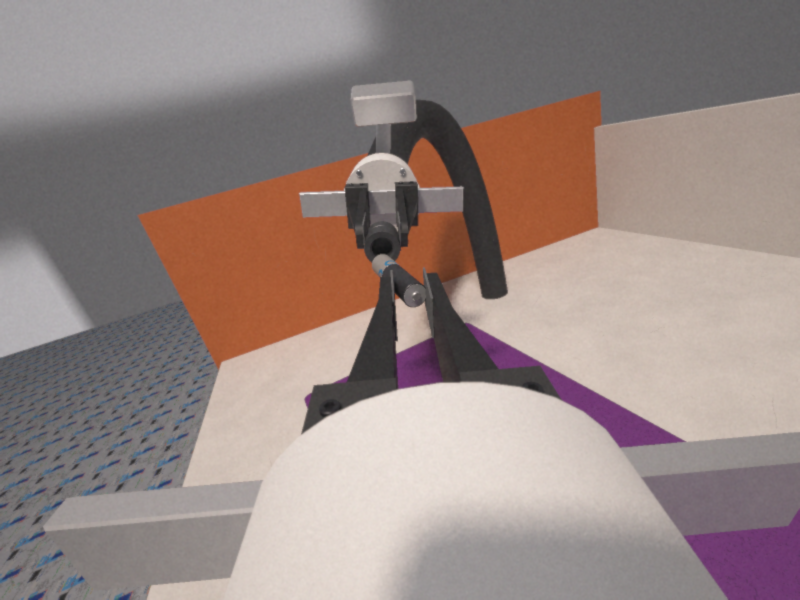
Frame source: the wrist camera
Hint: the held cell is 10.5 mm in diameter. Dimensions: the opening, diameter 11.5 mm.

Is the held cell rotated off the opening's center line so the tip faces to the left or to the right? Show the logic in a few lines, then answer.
Tip at [381, 264]
30 mm back along its center line: [403, 284]
If it were straight, that would be at [381, 289]
The difference has a component of 21.5 px to the right
At about 2.36 px/mm, that's 21.5 / 2.36 = 9.1 mm
Its rear end leans asin(9.1 / 30) = 18° that way, so its tip points to the left
Answer: left

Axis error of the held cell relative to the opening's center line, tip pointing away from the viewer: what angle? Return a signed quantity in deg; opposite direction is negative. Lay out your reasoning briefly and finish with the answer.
Tip at [381, 264]
30 mm back along its center line: [403, 284]
If it were straight, that would be at [381, 289]
The difference has a component of 4.4 px toward the viewer
At about 2.15 px/mm, that's 4.4 / 2.15 = 2.0 mm
Its rear end leans asin(2.0 / 30) = 4° that way, so its tip points away from the viewer
Answer: 4

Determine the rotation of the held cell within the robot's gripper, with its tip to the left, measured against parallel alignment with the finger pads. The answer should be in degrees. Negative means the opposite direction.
18
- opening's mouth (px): [382, 249]
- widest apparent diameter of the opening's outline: 21 px
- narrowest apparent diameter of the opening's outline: 20 px
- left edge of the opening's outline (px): [371, 249]
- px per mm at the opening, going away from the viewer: 1.8
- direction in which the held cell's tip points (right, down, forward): [-0.35, -0.37, 0.86]
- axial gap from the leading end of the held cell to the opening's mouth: 22.0 mm
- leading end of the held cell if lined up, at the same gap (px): [382, 263]
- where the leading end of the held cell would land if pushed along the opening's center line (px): [381, 250]
